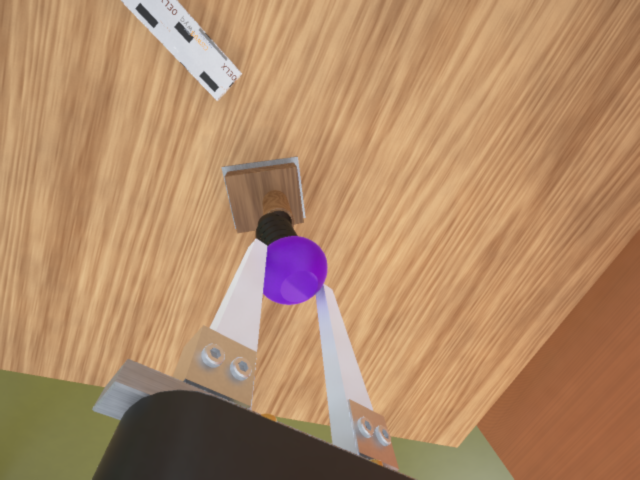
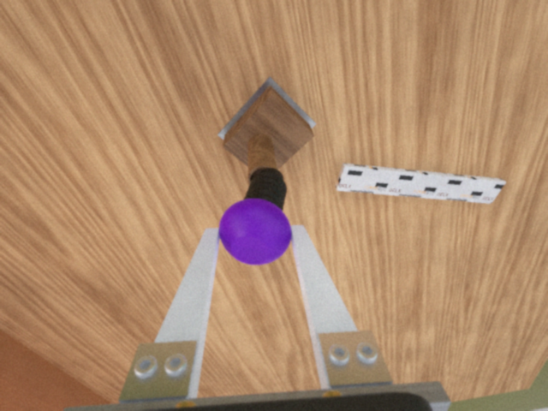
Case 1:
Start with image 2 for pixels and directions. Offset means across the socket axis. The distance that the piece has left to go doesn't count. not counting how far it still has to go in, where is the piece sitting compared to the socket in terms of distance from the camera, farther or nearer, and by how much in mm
nearer, 2.7 mm
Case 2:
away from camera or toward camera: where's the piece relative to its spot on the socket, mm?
toward camera, 2.7 mm
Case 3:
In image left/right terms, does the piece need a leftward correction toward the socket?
Yes
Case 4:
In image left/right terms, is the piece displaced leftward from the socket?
No
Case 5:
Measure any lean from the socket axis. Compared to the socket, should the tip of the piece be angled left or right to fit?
Left.
